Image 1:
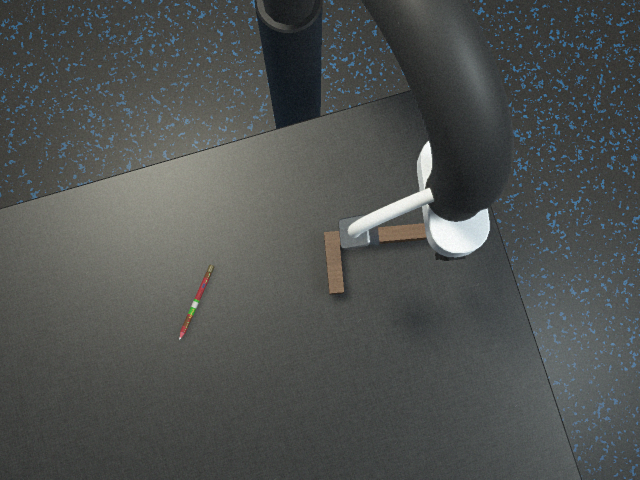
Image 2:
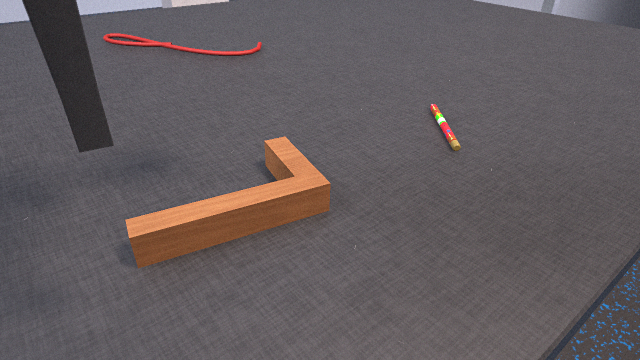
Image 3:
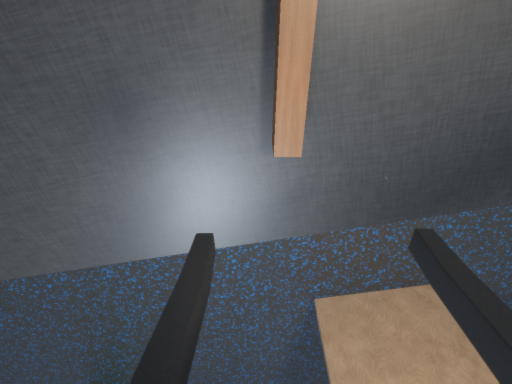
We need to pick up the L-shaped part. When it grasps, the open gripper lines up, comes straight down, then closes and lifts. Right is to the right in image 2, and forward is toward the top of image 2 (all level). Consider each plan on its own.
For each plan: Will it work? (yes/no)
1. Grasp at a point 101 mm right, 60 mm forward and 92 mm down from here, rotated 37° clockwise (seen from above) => no
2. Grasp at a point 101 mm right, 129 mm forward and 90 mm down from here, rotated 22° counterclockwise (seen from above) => no
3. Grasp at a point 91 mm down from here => yes
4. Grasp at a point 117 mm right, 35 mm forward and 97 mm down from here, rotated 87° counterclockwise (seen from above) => no
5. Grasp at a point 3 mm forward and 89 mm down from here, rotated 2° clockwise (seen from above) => yes
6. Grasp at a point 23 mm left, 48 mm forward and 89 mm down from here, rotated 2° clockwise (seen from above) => no
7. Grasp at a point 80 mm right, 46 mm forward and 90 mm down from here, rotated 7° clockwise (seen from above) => yes
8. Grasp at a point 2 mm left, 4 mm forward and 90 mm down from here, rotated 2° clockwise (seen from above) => yes
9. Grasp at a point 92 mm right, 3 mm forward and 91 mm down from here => no
